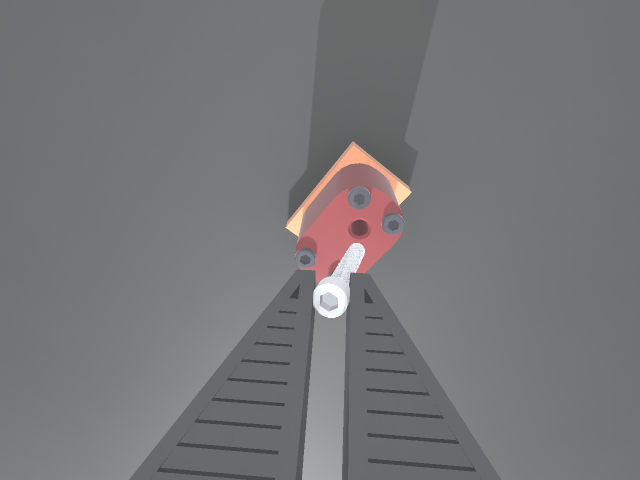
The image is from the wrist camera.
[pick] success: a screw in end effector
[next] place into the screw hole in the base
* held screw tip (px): [356, 250]
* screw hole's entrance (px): [359, 228]
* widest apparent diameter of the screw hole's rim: 18 px
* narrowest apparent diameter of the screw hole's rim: 16 px
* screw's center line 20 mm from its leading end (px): [343, 274]
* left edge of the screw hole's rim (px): [350, 229]
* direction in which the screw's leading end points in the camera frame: [0.27, -0.26, 0.93]
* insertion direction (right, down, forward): [0.06, -0.45, 0.89]
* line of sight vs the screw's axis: 20 degrees
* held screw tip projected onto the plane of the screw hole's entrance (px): [355, 238]

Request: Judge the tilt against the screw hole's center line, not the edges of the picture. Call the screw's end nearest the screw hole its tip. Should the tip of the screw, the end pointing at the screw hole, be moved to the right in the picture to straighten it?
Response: No

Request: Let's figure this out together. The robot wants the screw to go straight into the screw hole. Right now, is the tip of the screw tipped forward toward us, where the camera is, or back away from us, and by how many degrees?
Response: Back away from us, 12 degrees.

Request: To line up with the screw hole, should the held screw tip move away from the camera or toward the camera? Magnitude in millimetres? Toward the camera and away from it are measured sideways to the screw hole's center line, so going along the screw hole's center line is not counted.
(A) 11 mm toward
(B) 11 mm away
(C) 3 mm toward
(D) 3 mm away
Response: C
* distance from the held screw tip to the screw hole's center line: 4 mm
